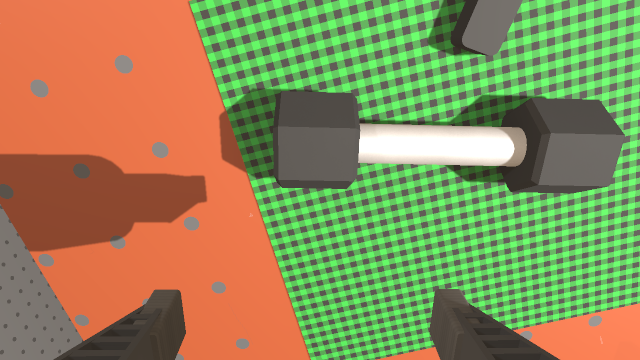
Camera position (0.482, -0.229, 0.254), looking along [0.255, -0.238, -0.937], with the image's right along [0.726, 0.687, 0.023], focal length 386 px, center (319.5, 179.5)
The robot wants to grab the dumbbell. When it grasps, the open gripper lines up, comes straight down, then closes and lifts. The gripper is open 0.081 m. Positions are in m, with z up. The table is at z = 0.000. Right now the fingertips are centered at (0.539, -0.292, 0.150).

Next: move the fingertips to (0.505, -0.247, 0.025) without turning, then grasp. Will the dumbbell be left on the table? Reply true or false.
true

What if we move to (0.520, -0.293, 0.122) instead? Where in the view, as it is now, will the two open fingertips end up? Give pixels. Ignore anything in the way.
(162, 235) and (375, 236)

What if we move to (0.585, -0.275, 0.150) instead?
(320, 356) and (551, 354)

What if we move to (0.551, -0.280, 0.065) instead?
(264, 203) and (416, 204)
